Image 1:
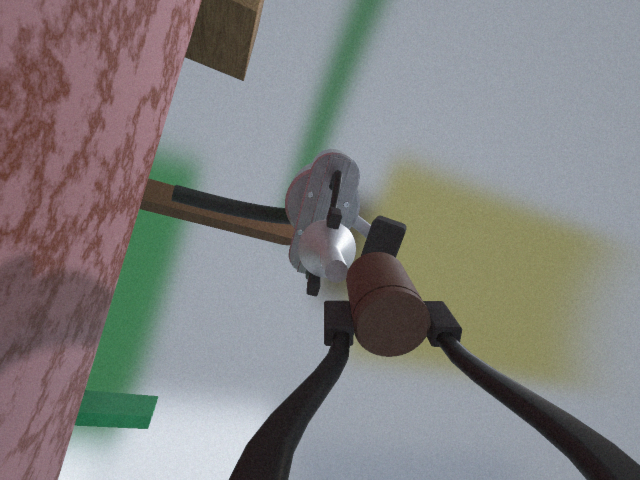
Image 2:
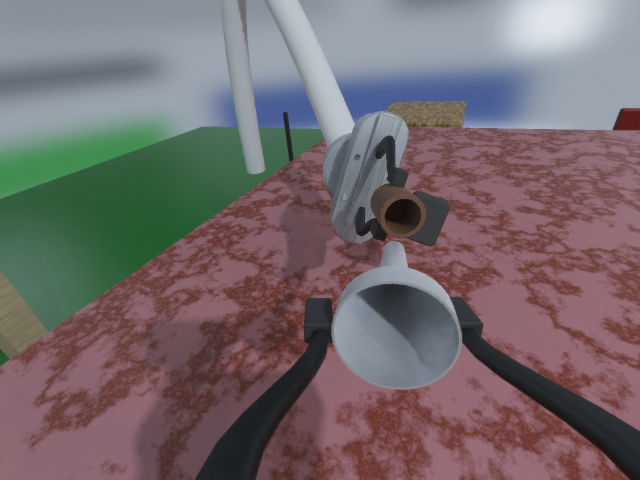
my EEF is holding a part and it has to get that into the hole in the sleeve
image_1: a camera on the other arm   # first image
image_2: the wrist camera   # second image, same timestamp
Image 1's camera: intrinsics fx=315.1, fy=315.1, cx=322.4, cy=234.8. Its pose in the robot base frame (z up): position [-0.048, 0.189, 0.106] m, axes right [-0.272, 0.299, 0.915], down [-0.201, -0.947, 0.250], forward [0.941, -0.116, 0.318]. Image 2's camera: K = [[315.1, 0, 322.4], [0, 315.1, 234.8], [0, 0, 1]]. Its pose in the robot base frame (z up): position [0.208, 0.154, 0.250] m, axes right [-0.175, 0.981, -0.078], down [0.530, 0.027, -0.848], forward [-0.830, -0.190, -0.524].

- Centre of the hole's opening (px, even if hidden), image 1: [375, 279]
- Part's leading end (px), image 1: [336, 271]
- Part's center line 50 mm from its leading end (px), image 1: [328, 252]
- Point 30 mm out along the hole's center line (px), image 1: [365, 251]
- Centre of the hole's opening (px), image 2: [402, 216]
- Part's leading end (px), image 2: [393, 250]
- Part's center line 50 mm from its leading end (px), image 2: [393, 302]
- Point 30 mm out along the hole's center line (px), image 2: [420, 235]
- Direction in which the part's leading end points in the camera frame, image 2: [0.21, -0.31, 0.93]
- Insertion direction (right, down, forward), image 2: [-0.01, -0.33, 0.95]
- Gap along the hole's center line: 12 mm
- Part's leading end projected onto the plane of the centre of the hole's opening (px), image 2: [389, 242]
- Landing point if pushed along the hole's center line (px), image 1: [337, 283]
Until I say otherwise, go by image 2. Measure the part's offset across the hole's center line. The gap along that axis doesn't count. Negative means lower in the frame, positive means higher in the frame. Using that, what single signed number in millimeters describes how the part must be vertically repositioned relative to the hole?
+14 mm
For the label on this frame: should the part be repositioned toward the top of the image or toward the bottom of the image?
Top
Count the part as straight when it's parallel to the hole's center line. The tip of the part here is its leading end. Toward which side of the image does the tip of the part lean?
Right
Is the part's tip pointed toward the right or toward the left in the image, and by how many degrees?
Toward the right, 13°
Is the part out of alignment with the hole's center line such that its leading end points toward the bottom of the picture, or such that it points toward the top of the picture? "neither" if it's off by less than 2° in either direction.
neither
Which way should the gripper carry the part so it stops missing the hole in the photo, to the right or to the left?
It should carry it to the right.
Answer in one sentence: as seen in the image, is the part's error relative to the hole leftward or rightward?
Its error is leftward.
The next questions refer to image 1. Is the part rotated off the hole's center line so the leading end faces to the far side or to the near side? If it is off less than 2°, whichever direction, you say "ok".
Near side
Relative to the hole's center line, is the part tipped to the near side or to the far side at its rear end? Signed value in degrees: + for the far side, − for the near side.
11
